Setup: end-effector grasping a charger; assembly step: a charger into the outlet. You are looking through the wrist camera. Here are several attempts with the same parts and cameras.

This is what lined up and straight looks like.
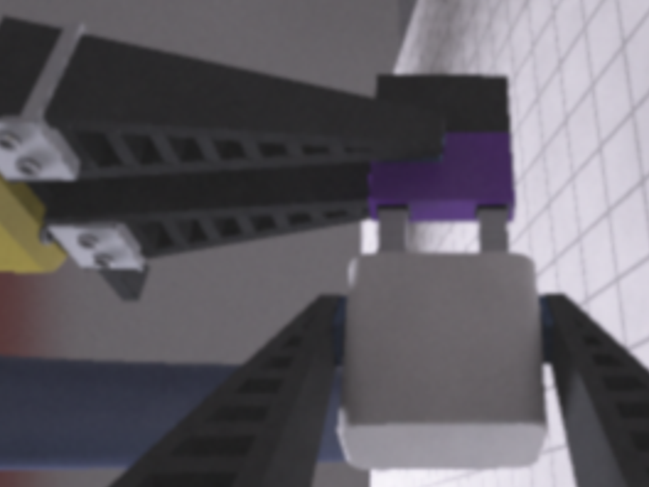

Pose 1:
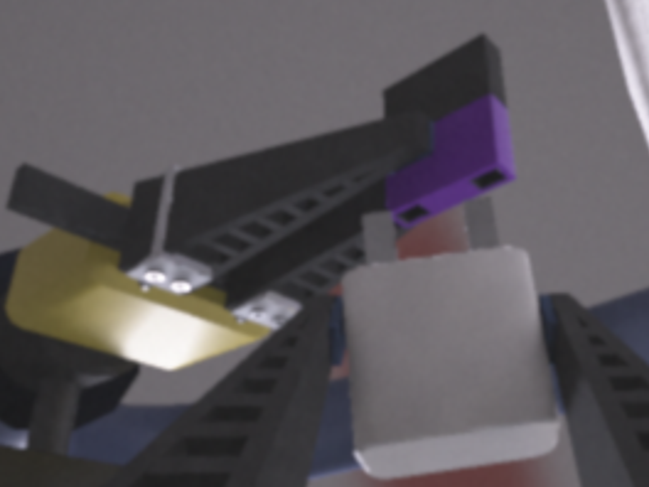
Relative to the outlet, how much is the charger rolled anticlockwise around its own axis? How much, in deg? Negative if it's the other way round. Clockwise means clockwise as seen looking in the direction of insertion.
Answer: -32
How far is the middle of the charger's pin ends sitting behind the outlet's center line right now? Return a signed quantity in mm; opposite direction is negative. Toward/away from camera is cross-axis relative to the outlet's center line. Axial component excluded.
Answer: -9.0
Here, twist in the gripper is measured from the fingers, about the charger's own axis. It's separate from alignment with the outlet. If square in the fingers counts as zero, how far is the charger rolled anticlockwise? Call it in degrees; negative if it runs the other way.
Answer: 4
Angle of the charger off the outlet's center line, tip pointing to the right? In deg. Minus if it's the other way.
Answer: -4

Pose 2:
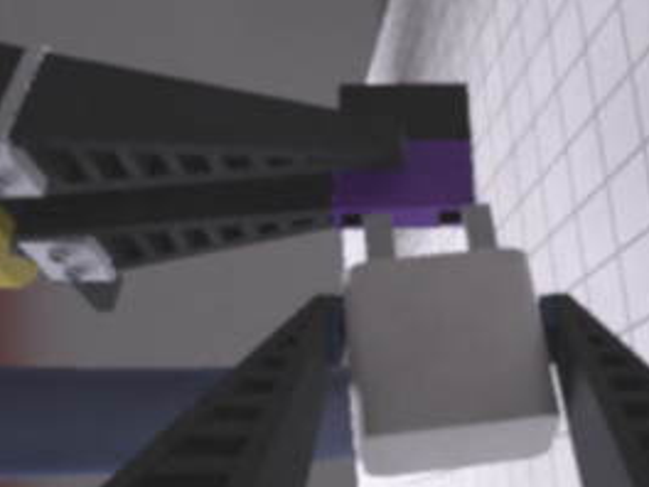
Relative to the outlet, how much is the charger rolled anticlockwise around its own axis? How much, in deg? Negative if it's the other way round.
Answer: 0
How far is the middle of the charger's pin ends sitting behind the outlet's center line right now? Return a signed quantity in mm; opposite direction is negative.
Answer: -5.0
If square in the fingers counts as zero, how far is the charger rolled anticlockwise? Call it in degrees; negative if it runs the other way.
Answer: 0
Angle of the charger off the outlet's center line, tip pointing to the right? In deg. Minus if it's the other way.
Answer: -5

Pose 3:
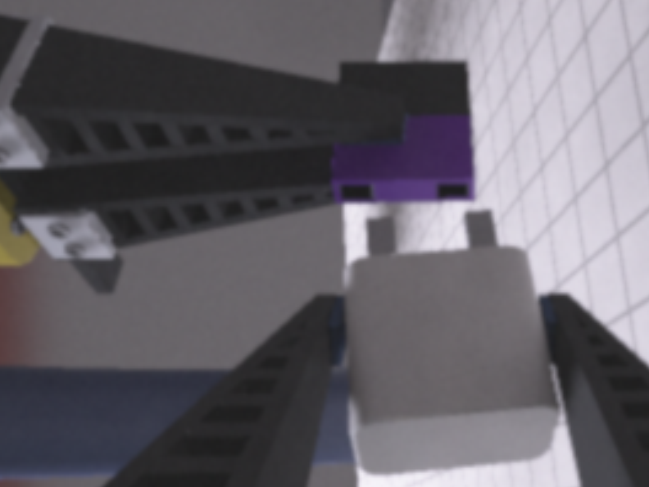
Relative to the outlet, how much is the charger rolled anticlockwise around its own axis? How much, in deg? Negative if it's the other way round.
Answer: -1
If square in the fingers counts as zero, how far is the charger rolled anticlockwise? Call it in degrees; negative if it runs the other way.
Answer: 0
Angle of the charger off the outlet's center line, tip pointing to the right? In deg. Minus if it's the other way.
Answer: -4

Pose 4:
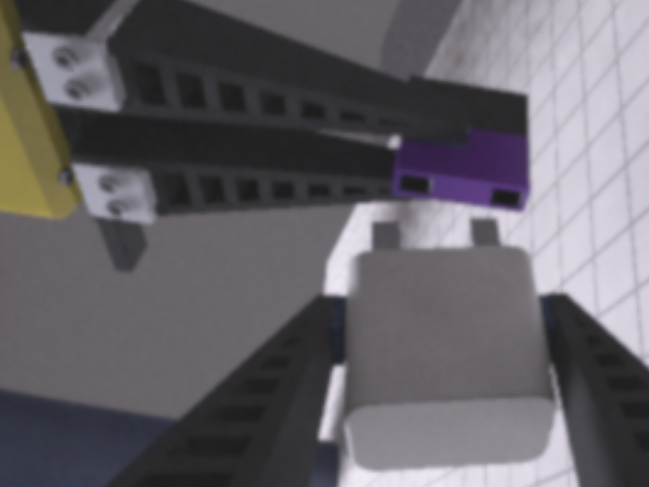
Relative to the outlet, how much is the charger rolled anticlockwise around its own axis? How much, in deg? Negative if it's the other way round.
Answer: 7
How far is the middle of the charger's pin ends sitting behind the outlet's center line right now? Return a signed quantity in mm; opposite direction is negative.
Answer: -0.7
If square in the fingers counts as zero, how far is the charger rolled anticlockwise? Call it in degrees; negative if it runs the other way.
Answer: -1
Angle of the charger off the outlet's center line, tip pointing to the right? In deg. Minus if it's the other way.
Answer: -7

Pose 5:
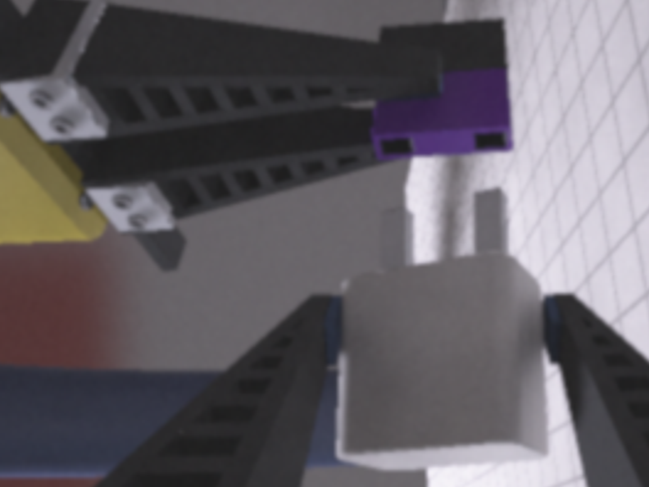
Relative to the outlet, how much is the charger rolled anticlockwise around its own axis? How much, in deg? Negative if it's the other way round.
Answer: 19
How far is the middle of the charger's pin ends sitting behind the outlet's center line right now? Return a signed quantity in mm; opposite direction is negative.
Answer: -2.3
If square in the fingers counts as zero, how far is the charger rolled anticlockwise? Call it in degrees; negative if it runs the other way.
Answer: 24
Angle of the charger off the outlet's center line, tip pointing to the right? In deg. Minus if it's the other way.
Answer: 0

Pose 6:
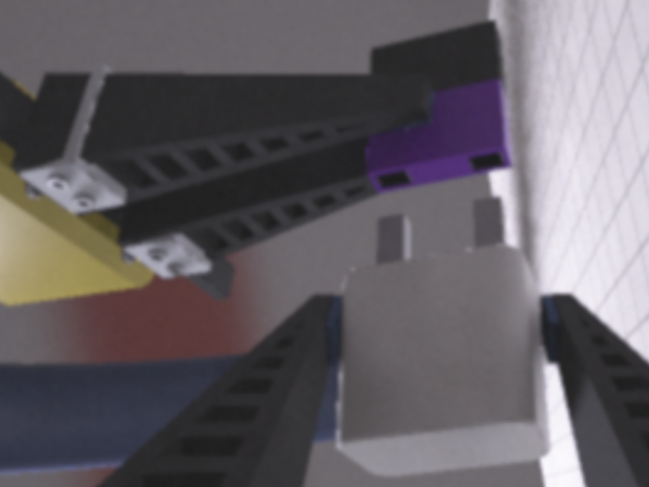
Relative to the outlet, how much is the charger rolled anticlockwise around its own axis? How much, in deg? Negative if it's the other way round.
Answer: 0
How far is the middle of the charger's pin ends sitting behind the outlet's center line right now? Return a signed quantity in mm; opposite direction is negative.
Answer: 0.1
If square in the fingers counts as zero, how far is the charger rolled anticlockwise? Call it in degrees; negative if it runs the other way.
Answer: 16
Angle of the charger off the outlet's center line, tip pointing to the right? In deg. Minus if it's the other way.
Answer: 0

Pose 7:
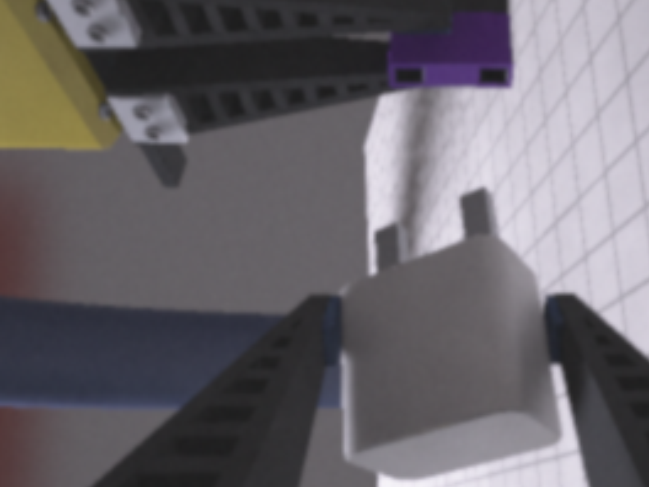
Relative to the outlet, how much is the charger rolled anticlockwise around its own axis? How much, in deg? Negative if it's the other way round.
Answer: 29
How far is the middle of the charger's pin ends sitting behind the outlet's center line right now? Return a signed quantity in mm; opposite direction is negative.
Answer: -5.5
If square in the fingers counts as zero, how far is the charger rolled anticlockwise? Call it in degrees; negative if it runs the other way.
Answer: 29
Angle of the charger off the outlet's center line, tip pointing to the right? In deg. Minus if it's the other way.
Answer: -5
